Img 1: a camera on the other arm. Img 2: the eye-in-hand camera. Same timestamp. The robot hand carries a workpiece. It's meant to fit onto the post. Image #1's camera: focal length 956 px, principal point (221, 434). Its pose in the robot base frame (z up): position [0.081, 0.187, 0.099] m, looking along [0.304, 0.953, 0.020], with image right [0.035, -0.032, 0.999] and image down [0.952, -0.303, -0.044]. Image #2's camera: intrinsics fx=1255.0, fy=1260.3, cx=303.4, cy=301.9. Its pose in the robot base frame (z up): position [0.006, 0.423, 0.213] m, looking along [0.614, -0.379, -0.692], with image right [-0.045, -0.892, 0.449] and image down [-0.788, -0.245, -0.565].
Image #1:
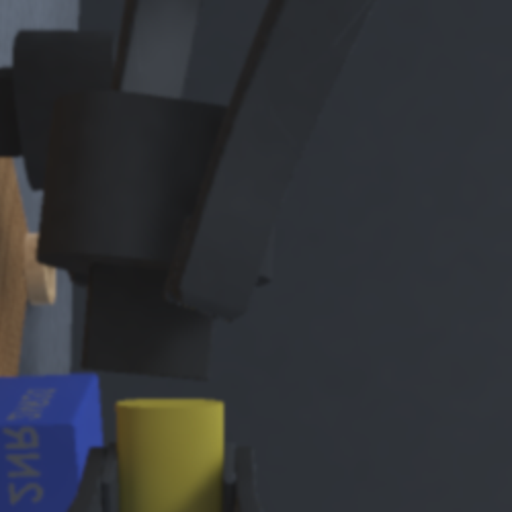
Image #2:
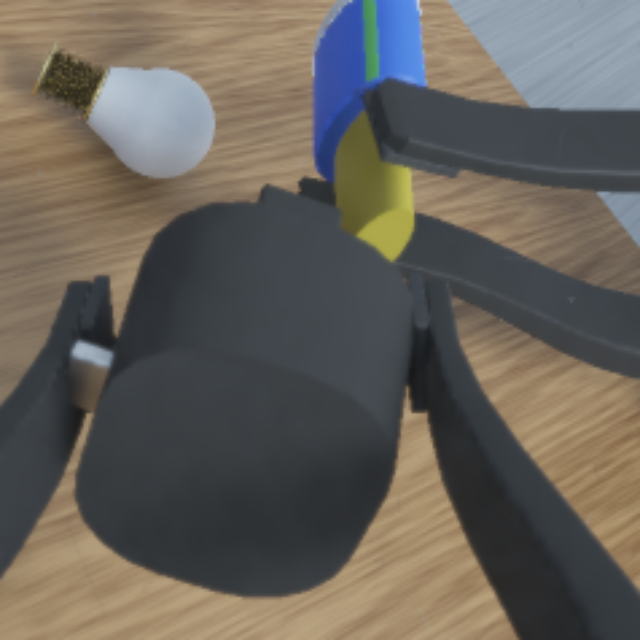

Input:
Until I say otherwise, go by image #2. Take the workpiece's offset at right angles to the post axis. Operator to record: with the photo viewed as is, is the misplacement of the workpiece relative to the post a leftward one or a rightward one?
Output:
Leftward
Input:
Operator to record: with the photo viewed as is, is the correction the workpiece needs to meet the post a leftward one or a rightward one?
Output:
Rightward
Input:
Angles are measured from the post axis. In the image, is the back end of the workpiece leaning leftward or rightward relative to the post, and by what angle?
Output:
Leftward, 6.1°
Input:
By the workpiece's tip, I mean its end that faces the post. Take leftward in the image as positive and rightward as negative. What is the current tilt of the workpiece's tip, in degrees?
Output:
-6.1°
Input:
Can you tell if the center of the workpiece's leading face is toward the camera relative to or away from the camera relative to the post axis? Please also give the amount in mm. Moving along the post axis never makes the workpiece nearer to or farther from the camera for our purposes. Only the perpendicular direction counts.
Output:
toward, 2 mm
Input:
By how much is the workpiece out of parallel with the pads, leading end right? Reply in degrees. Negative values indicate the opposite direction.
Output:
+6.0
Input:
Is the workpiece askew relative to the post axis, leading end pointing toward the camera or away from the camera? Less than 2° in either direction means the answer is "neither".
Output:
away
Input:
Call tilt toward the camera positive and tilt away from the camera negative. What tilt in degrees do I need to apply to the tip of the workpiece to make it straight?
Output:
+9.5°
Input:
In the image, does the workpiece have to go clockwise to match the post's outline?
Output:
Yes.
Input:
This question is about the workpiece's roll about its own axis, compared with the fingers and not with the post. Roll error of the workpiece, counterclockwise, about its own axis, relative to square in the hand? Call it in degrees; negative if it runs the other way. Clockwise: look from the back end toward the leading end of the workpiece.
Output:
-19.6
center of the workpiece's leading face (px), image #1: (143, 374)
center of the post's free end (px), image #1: (169, 403)
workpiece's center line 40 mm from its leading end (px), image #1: (162, 155)
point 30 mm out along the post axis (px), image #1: (167, 224)
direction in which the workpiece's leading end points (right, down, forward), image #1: [-0.09, 0.99, 0.06]
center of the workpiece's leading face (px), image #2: (279, 255)
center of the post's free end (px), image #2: (374, 248)
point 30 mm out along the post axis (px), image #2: (381, 412)
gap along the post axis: 3 mm
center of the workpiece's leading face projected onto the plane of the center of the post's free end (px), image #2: (280, 241)
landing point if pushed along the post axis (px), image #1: (144, 389)
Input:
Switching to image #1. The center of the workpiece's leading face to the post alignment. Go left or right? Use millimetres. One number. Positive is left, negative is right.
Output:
-4
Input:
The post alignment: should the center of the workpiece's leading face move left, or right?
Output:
right
